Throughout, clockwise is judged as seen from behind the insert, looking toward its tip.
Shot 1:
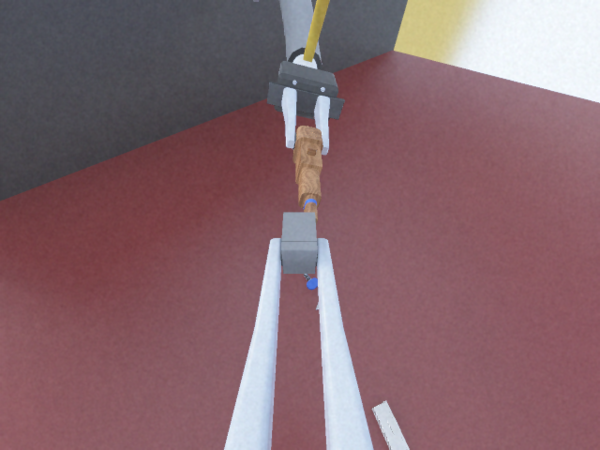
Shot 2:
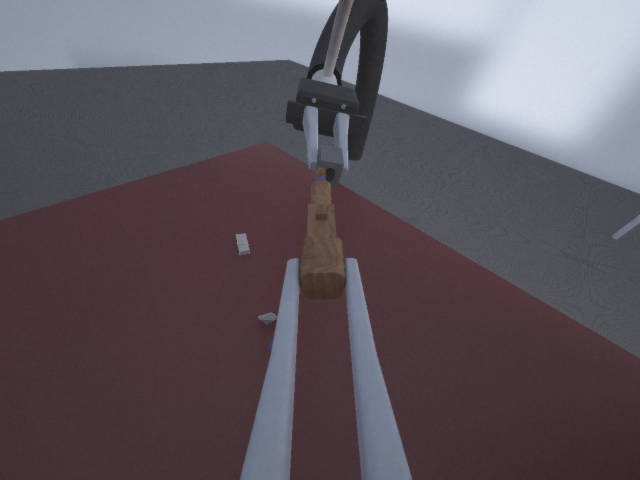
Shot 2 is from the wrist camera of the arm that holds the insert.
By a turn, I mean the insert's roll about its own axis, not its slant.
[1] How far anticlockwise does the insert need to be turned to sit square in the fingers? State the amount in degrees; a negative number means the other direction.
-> 0.0
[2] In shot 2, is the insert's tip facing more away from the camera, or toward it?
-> away
